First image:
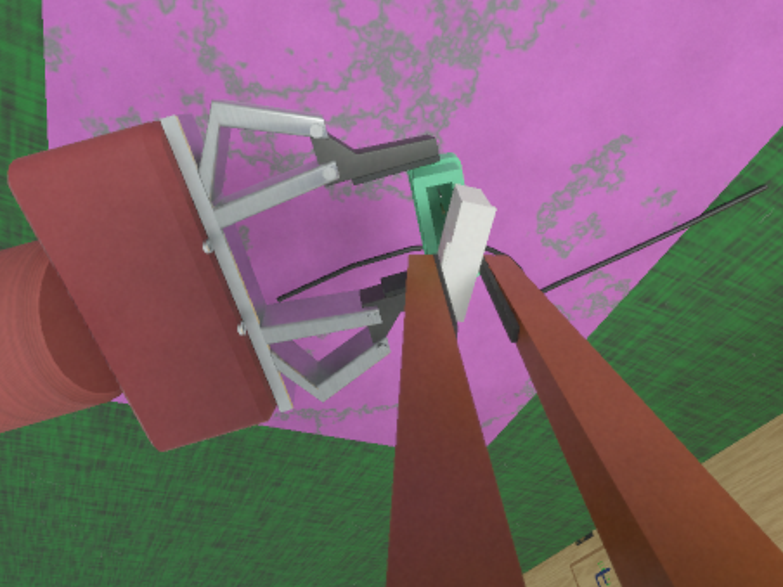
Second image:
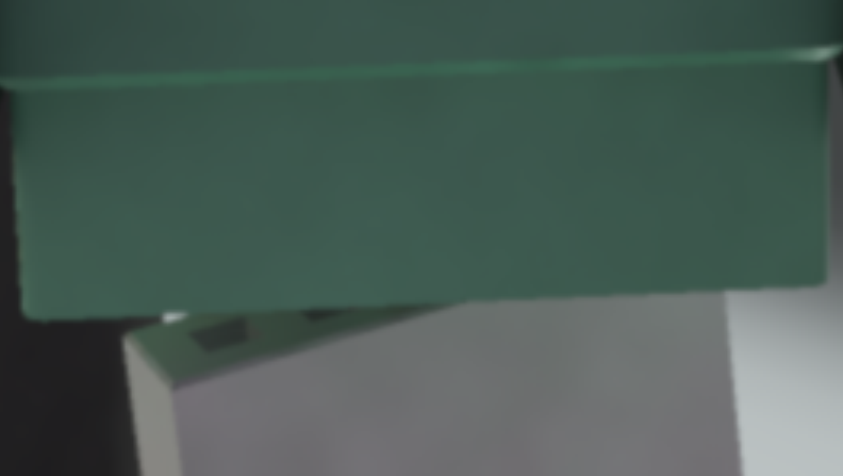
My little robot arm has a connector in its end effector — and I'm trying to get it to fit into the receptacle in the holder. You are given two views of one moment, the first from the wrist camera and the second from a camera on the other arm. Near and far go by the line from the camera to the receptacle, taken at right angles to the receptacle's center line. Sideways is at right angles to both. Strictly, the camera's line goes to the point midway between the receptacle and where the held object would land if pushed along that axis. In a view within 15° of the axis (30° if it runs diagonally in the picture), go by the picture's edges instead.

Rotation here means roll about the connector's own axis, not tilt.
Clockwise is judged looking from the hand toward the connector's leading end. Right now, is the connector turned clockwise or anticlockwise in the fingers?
Clockwise

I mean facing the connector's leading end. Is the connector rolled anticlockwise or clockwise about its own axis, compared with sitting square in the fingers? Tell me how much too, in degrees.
11° anticlockwise

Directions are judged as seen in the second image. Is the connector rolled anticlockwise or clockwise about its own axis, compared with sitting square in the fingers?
Anticlockwise
